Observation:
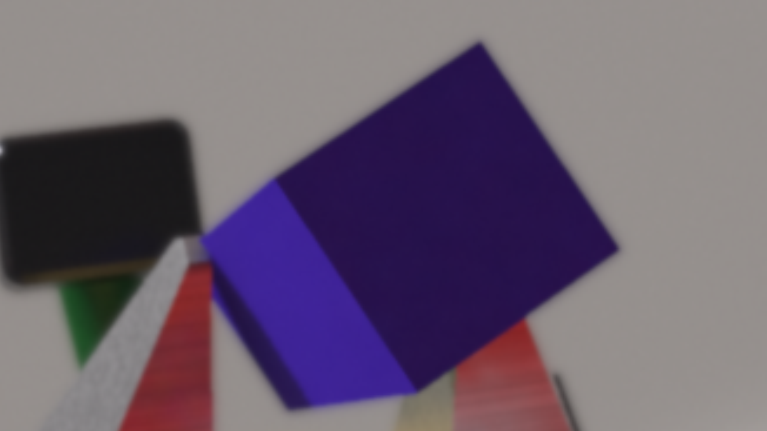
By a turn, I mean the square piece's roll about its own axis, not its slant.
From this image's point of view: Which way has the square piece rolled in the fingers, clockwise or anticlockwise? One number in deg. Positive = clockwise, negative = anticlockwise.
-26
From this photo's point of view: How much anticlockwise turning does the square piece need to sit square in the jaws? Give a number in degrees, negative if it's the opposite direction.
-26
